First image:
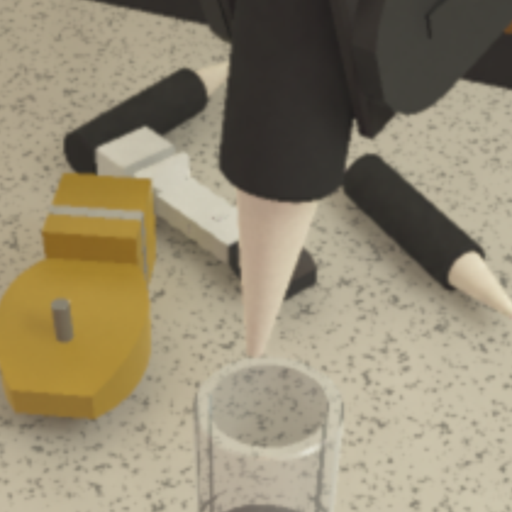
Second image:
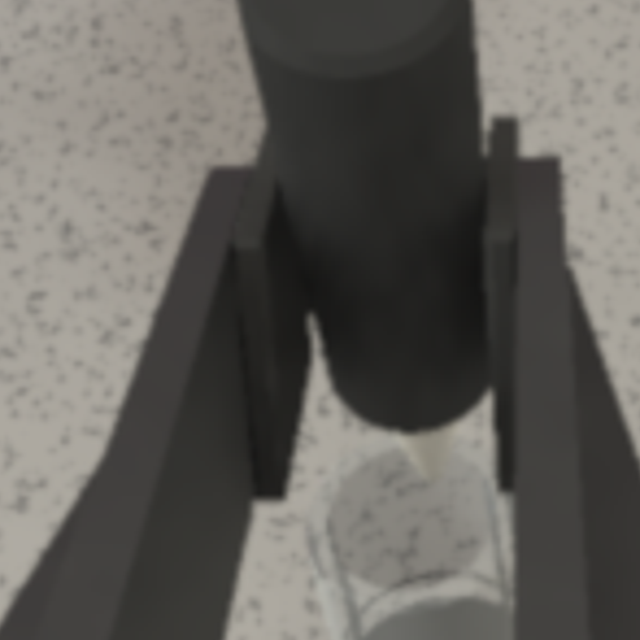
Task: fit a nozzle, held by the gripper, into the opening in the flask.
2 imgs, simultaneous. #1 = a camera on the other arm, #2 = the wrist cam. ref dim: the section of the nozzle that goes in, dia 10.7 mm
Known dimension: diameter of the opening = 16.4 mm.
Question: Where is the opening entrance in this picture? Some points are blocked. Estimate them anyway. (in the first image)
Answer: [268, 404]
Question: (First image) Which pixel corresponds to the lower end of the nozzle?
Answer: [254, 353]
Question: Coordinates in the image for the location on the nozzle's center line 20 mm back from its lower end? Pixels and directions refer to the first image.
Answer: [275, 208]
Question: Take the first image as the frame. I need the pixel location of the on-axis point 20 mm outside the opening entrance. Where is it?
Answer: [272, 283]
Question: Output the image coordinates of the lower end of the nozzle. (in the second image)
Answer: [433, 471]
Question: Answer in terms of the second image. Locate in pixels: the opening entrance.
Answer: [411, 515]
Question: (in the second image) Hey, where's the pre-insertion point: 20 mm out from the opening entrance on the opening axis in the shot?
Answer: [386, 386]
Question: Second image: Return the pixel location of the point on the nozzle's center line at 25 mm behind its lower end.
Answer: [413, 349]
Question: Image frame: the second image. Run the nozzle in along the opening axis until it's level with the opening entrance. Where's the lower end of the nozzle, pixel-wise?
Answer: [441, 515]
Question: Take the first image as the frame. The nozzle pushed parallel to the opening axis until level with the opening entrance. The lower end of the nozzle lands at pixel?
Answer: [253, 393]
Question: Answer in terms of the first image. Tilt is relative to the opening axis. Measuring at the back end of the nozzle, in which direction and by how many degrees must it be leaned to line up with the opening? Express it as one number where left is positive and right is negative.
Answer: +6°
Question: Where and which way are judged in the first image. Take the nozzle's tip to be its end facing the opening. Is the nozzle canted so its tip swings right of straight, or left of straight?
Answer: Left
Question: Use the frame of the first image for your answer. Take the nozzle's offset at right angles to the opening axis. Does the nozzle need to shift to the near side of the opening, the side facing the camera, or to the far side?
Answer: near
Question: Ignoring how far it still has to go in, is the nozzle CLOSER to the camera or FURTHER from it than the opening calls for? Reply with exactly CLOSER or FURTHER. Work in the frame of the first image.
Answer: FURTHER
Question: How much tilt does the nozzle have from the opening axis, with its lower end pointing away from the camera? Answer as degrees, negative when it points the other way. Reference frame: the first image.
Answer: -11
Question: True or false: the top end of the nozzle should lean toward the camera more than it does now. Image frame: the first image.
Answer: True
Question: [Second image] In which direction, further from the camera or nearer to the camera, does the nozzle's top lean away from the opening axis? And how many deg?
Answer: nearer, 12°
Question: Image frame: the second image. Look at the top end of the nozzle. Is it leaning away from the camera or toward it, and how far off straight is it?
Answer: Toward the camera, 12 degrees
